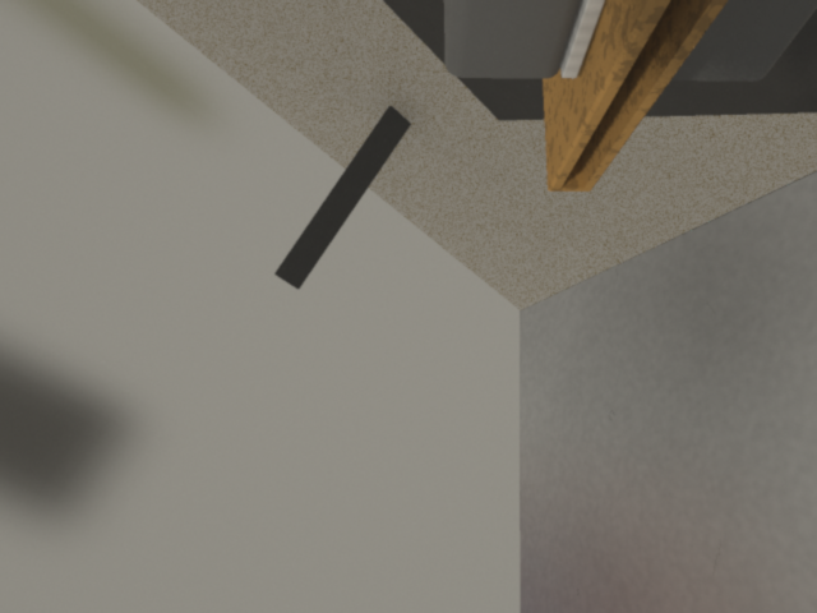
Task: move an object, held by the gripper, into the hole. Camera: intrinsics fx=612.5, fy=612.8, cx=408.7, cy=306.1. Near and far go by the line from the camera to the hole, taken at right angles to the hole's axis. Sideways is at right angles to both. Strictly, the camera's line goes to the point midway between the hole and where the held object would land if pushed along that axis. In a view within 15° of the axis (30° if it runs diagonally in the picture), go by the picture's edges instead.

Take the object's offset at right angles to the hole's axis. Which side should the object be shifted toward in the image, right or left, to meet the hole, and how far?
Left, 3.4 mm
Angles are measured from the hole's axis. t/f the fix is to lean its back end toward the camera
false
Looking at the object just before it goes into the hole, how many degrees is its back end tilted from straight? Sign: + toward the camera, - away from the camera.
+9°
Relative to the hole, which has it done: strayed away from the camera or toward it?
away
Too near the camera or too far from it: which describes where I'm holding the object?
Too far from it.
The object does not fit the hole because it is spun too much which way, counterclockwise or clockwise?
clockwise
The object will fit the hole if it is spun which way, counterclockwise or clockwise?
counterclockwise
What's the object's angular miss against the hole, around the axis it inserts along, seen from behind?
26 degrees clockwise
